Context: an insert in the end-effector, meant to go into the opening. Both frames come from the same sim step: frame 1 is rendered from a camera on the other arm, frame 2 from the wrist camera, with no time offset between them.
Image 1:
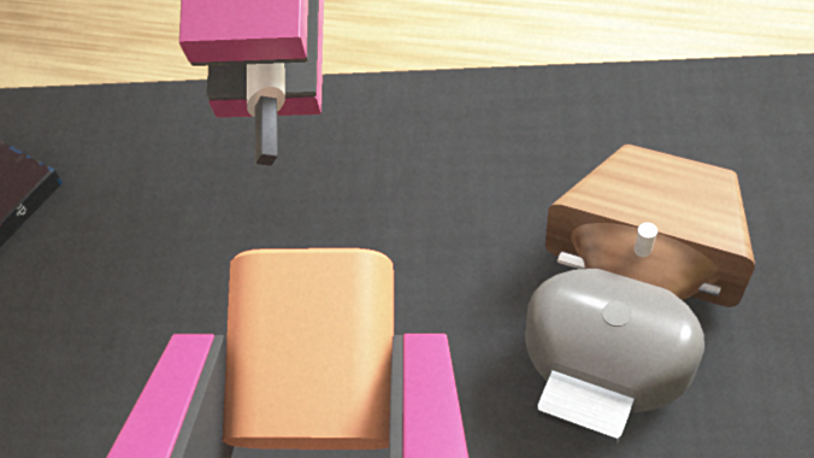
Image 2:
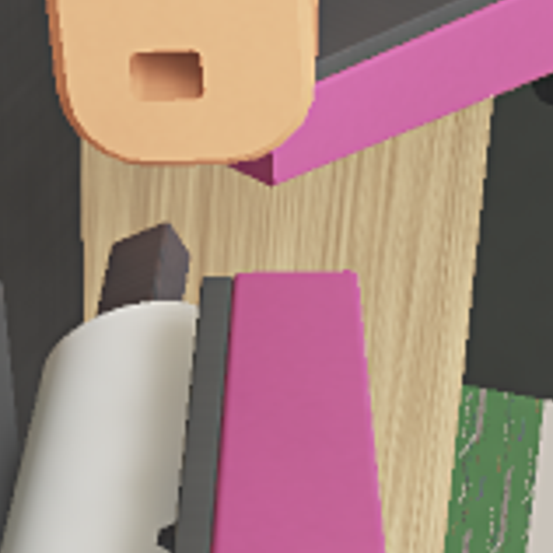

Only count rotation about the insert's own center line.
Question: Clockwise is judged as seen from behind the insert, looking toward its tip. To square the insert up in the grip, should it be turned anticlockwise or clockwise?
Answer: clockwise
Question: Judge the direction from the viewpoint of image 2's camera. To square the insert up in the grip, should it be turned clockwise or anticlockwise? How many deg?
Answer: 25 degrees clockwise
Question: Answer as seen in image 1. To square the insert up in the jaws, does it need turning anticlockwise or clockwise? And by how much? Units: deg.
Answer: 25 degrees anticlockwise
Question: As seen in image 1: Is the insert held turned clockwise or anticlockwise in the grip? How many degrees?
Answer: 25 degrees clockwise
